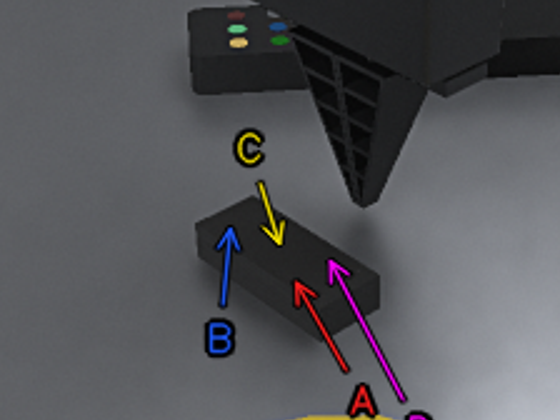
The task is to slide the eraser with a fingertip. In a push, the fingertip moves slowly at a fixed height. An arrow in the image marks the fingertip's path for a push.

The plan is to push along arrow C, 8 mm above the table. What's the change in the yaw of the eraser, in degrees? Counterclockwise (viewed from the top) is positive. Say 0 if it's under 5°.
16
